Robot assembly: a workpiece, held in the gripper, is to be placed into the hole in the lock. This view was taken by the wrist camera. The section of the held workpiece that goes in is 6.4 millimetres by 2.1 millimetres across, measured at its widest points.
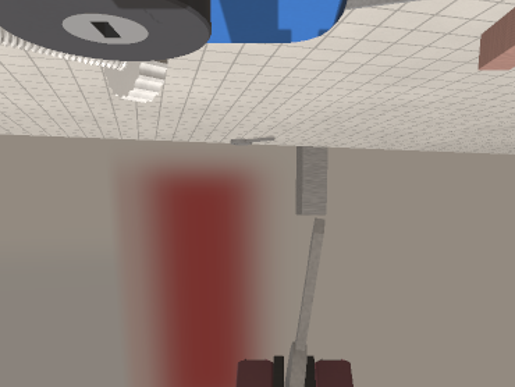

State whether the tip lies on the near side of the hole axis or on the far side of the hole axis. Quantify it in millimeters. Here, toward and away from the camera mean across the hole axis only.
19.1 mm to the far side
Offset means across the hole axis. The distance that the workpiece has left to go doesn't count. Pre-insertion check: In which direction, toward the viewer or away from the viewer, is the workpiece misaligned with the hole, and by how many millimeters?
Away from the viewer, 19.1 mm
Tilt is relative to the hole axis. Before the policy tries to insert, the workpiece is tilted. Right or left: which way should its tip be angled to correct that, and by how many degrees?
Left, 8.2 degrees
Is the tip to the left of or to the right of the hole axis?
right
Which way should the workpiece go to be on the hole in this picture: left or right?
left
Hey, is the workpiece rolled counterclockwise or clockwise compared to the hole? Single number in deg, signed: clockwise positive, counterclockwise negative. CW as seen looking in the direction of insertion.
0.0
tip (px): (320, 218)
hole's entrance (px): (106, 29)
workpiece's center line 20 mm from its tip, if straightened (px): (318, 311)
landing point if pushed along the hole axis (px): (322, 72)
